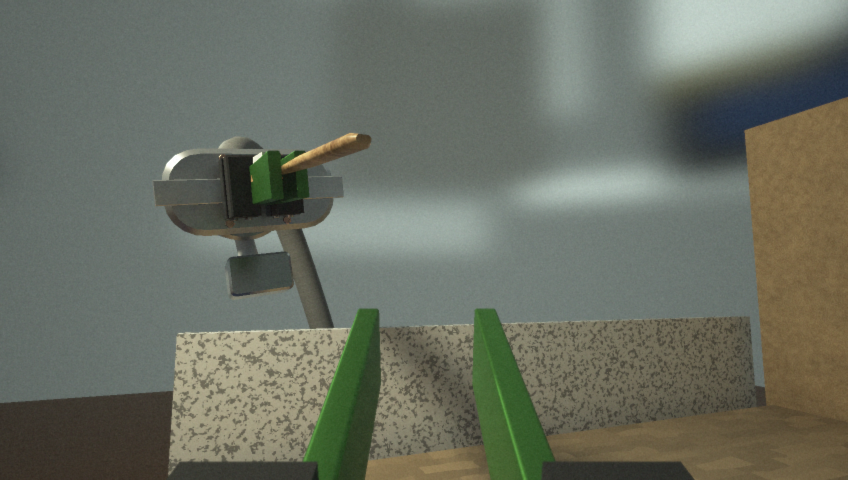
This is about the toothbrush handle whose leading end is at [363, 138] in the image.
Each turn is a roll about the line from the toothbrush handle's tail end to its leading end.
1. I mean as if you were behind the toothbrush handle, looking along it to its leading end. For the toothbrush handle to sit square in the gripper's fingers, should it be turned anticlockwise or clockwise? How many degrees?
5 degrees clockwise
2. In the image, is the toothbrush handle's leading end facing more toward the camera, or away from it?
toward
